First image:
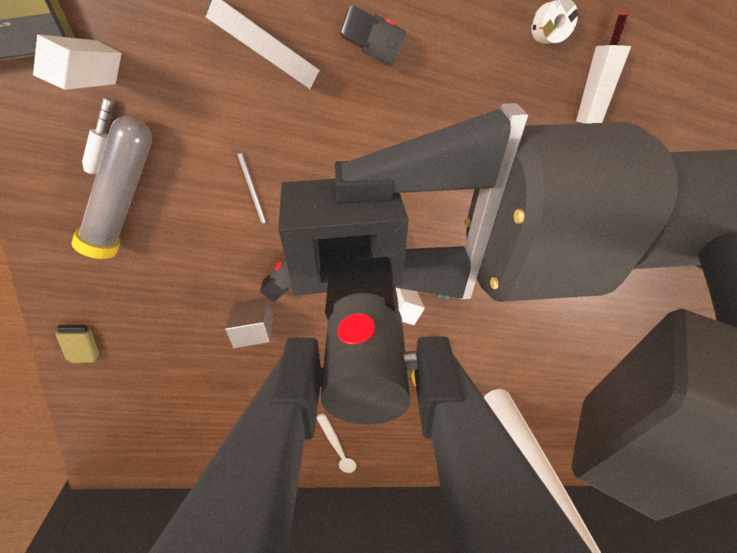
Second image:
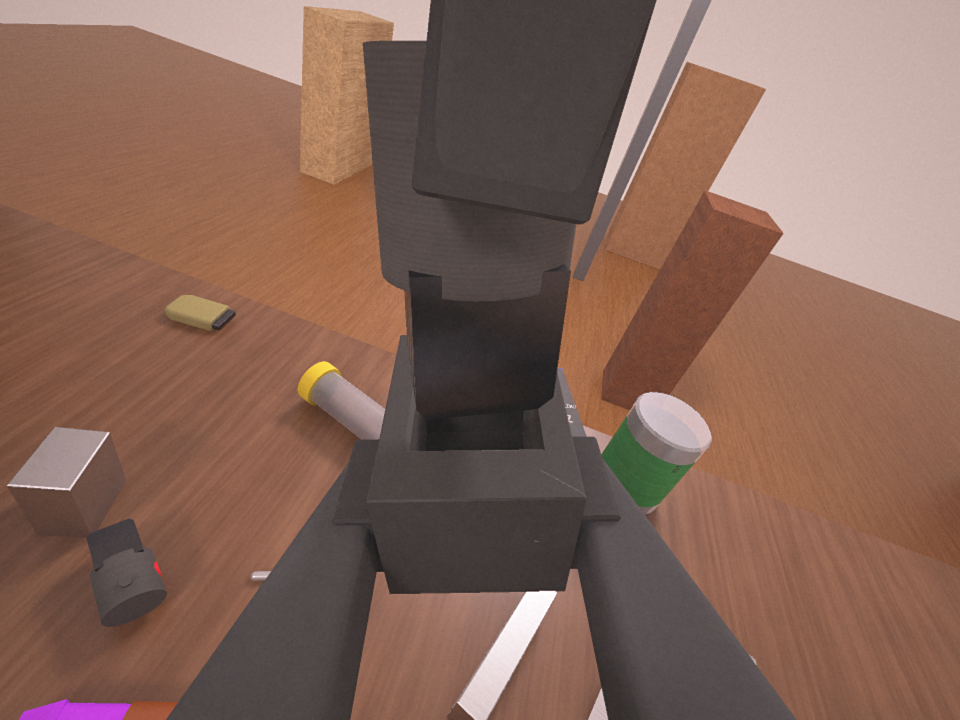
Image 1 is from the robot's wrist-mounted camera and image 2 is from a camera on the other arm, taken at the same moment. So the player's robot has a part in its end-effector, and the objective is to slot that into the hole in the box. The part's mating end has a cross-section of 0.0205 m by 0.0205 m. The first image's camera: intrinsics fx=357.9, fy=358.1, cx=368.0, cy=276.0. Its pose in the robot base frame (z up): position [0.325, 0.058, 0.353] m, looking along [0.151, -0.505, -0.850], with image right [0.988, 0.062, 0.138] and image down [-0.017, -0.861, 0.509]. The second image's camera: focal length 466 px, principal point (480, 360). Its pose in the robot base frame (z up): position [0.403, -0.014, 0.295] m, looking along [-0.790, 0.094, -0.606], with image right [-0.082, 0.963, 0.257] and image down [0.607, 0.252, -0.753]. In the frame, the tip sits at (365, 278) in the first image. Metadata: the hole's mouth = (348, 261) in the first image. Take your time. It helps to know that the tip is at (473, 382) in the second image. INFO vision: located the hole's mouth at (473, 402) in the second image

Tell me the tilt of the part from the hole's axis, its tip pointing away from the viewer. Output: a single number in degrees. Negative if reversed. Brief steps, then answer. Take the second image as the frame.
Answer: If it were straight, the part would be seen about 49° from end-on
It's seen about 56° from end-on
Its back end leans 56 - 49 = 7° away from the viewer, so its tip points toward the viewer
Answer: -7
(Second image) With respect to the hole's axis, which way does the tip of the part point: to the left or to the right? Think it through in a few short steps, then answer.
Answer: Tip at (473, 382)
20 mm back along its center line: (476, 269)
If it were straight, that would be at (471, 276)
The difference has a component of 5.0 px to the right
At about 6.96 px/mm, that's 5.0 / 6.96 = 0.7 mm
Its back end leans asin(0.7 / 20) = 2° that way, so its tip points to the left
Answer: left
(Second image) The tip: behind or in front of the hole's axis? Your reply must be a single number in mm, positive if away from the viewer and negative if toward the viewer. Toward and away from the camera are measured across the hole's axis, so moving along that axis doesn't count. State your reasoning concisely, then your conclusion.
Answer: The second image: tip at (473, 382), hole at (473, 402)
The first image: tip at (365, 278), hole at (348, 261)
Let g be the gap along the axis, d the offset away from the second image's camera, and s the offset to the right in the second image
s ≈ 0.0 mm
In the second image it looks 3.2 mm out along the axis: 0.73 g + 0.69 d = 3.2
In the first image it looks 5.3 mm across the axis (right is positive): -1.0 d + 0.05 s = 5.3
Solving: g = 9.4 mm, d = -5.3 mm
Answer: -5.3
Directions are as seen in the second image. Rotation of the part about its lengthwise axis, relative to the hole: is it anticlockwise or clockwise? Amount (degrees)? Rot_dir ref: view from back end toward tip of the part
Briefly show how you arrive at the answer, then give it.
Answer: Across its tip, its midline runs from (421, 387) to (523, 378)
Matched to the hole, that would run from (421, 382) to (524, 383)
So it's rolled about 10° anticlockwise
Answer: 10° anticlockwise
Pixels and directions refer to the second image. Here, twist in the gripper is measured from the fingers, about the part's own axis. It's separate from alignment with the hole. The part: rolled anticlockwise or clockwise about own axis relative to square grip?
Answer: anticlockwise
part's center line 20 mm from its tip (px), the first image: (365, 322)
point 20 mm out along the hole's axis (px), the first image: (353, 302)
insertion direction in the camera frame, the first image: [-0.13, -0.71, 0.69]
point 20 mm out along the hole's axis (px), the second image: (472, 312)
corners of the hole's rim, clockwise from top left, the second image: (420, 365), (527, 364), (539, 446), (408, 448)
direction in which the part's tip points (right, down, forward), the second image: [-0.03, 0.85, 0.52]
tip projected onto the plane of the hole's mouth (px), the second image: (474, 422)
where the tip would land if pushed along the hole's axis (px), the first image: (362, 259)
